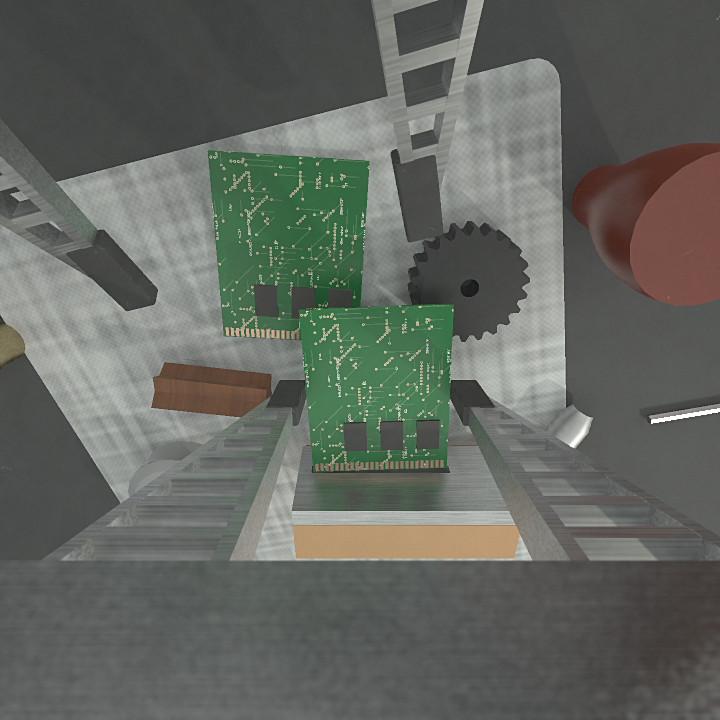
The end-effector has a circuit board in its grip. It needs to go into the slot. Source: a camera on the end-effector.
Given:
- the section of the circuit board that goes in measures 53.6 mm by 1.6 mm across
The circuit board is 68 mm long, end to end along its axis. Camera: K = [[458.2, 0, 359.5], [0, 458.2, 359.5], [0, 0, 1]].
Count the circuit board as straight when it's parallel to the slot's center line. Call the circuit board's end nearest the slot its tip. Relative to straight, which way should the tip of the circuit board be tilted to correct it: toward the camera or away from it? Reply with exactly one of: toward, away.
away

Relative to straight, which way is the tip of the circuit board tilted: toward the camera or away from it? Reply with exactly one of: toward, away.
toward

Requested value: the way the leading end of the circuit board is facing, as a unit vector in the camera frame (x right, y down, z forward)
[0.04, 0.92, 0.38]

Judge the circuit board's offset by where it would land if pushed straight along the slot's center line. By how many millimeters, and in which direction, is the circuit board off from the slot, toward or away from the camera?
1.1 mm toward the camera

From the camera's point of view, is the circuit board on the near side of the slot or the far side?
The near side.

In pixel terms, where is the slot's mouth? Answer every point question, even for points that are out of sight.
[380, 469]

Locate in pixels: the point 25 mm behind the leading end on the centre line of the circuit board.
[378, 414]

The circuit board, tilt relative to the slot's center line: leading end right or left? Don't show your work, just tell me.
right

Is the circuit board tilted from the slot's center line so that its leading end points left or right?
right

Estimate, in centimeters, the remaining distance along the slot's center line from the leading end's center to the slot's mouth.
0.12 cm

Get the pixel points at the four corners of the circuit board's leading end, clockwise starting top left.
[315, 469], [444, 465], [445, 468], [315, 472]

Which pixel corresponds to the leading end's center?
[379, 468]
